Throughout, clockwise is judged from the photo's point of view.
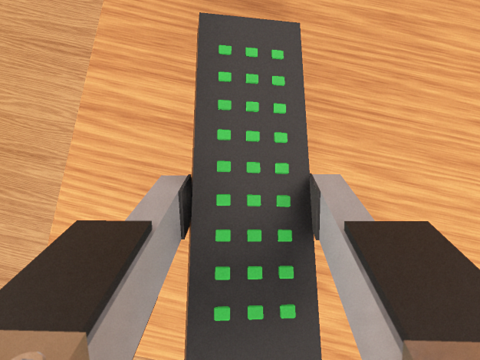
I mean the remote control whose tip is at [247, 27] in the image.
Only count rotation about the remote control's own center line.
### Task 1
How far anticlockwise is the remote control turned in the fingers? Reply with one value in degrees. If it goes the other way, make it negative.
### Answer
-13
